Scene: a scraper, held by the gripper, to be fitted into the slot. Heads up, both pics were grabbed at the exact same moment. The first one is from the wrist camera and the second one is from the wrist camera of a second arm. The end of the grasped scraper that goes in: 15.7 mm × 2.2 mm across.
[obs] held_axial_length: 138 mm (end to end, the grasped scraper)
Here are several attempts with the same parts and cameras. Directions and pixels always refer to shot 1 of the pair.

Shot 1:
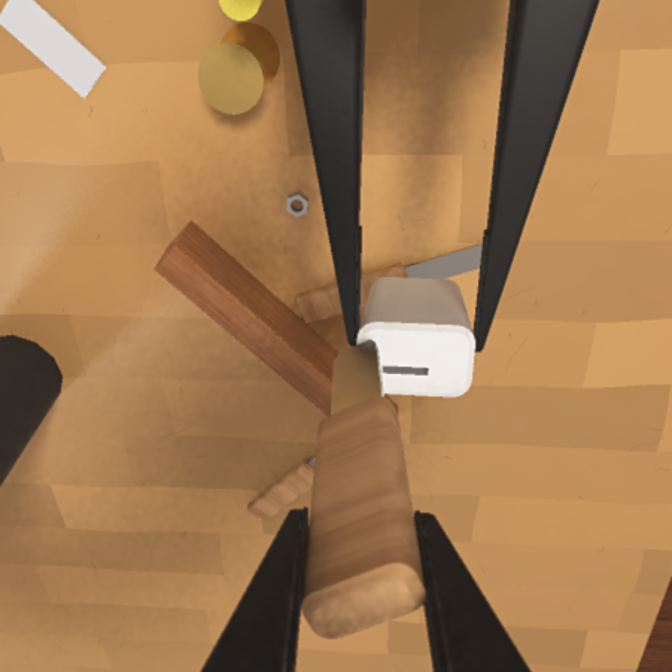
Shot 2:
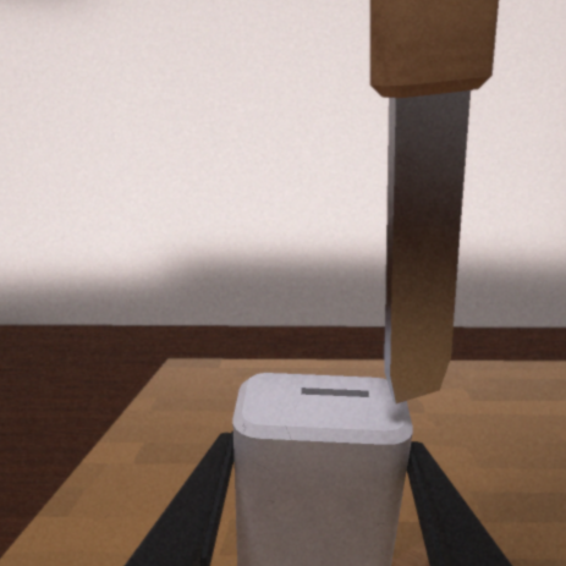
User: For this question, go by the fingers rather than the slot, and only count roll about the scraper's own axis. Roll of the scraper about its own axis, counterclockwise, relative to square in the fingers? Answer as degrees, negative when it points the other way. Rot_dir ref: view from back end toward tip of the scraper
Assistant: 27
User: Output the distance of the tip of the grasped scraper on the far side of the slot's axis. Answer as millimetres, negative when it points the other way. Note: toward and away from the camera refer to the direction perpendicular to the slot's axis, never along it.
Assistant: -7.9
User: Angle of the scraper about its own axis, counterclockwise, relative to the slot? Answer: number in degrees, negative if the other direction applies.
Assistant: 27
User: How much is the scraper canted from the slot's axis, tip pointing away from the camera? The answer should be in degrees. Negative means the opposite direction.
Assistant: -2
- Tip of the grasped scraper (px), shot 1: (355, 347)

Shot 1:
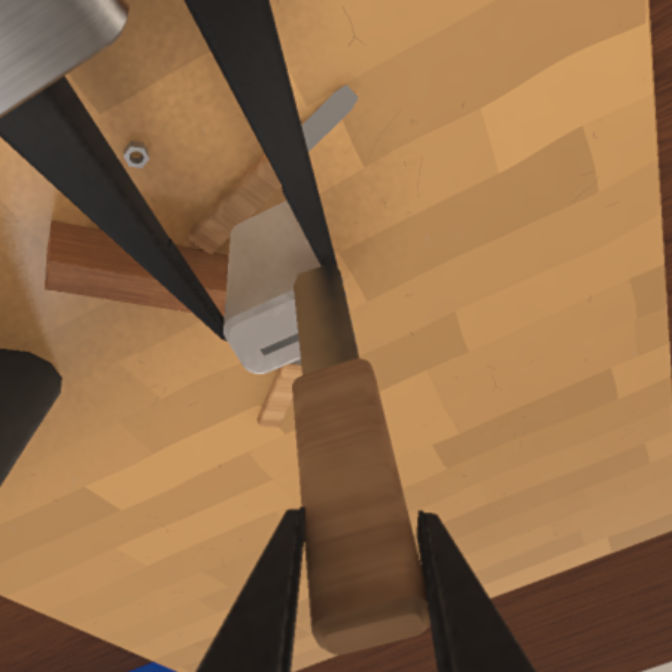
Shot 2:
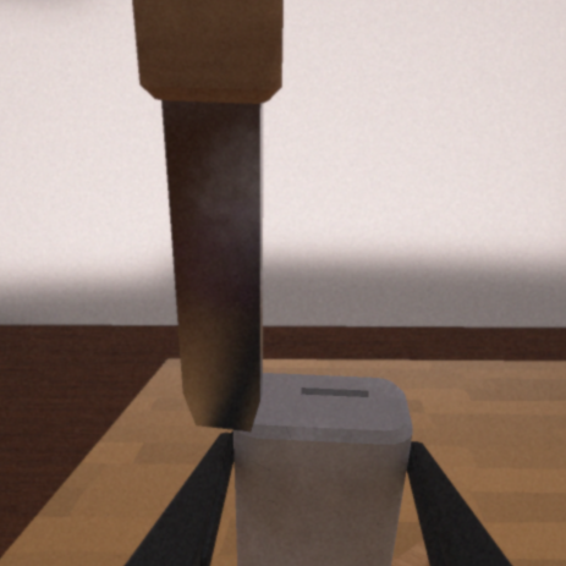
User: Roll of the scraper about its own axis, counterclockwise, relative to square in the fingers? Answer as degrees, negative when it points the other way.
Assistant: 18
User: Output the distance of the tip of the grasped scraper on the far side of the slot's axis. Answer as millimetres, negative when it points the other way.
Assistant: -30.6
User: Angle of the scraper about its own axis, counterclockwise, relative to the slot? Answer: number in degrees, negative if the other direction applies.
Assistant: -7
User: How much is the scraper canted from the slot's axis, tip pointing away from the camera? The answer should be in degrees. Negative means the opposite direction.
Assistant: -1
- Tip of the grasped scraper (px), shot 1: (315, 269)

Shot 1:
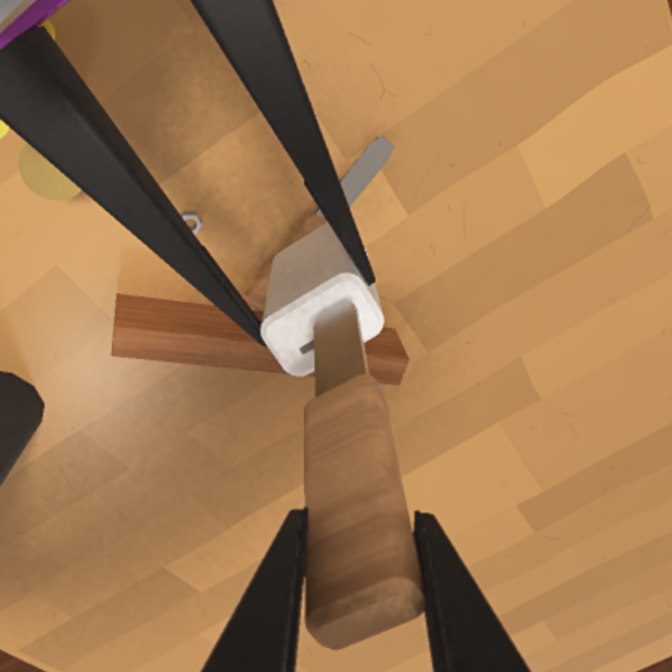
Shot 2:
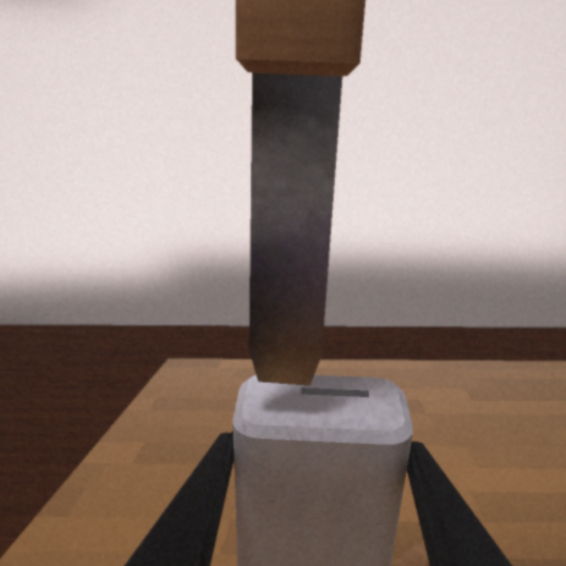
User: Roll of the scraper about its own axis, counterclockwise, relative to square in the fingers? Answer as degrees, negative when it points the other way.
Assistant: 30
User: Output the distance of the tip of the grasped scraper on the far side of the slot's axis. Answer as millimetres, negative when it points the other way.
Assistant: -14.6
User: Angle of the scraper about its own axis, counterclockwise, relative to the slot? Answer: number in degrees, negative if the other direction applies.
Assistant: -2
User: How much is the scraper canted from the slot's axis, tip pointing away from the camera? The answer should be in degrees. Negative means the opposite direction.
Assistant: -3
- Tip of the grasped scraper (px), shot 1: (334, 309)

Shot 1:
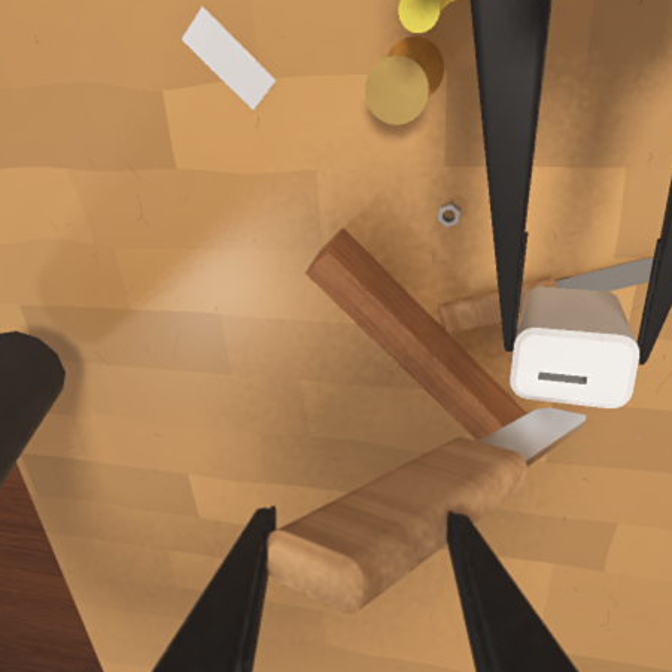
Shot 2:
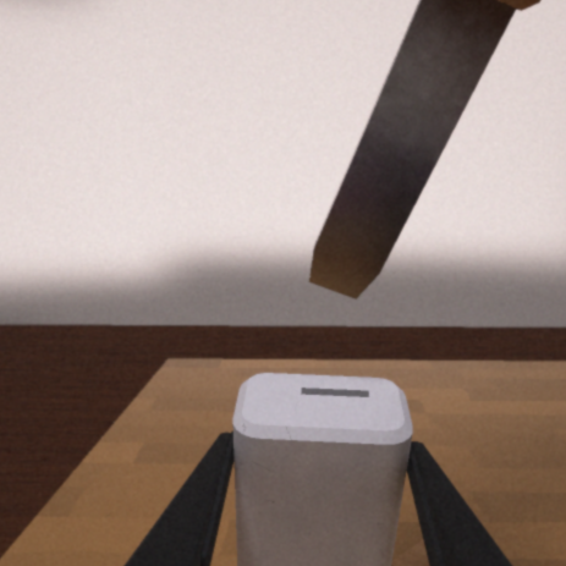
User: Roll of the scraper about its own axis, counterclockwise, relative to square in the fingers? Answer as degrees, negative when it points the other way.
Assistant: -3
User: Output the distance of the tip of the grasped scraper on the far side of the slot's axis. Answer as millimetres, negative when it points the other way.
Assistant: 4.2
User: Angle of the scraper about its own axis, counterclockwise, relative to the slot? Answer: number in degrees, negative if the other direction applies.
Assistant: 0
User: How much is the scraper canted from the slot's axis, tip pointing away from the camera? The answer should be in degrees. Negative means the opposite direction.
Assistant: 7
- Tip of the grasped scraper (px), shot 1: (567, 413)

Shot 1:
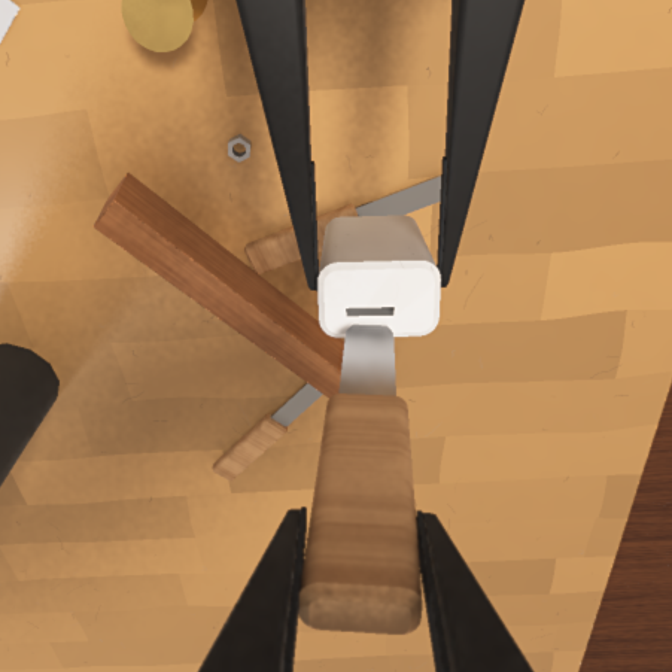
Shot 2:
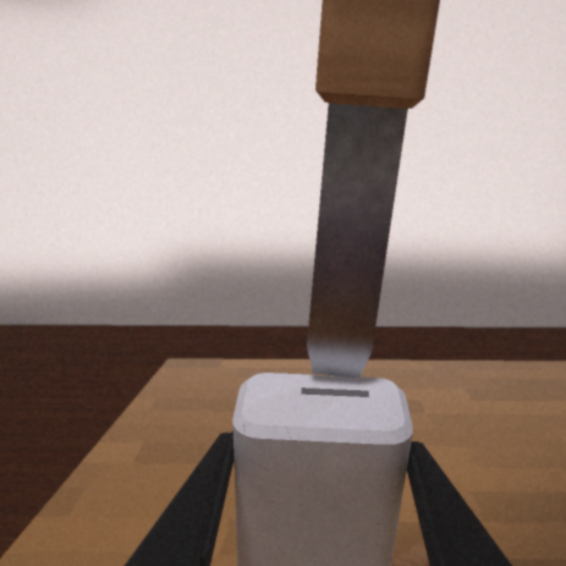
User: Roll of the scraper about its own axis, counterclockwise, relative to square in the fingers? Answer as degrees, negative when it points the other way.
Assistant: 0
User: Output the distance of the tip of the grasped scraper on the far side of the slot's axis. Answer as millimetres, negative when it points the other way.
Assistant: 4.3
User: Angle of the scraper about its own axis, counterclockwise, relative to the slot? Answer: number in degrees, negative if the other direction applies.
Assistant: -2
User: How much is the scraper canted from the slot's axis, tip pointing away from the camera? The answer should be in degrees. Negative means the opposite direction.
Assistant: -2
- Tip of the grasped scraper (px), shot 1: (369, 326)
